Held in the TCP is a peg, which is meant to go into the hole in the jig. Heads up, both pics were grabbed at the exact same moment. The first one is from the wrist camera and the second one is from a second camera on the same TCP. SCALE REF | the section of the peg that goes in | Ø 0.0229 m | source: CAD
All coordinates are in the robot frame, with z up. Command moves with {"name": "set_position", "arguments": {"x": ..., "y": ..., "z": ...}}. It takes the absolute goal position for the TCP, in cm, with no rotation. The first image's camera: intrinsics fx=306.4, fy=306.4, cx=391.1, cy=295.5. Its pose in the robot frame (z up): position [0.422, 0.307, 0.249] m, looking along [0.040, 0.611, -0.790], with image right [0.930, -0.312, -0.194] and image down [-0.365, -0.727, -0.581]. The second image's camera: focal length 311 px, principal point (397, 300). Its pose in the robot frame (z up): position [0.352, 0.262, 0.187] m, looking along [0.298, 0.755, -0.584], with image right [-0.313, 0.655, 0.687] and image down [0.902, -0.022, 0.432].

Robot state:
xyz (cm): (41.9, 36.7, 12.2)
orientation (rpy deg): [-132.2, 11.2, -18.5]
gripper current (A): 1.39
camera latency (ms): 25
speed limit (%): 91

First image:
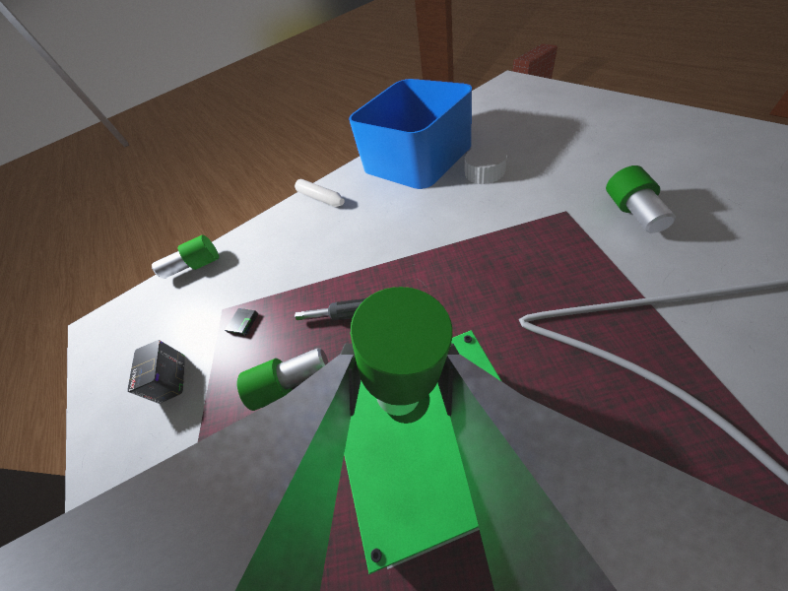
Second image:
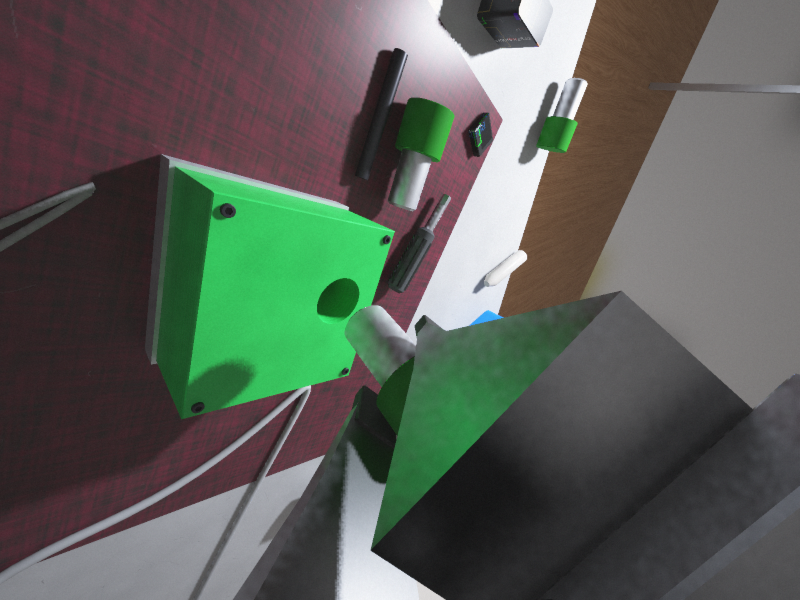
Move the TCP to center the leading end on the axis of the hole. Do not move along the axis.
{"name": "set_position", "arguments": {"x": 42.1, "y": 37.2, "z": 12.2}}
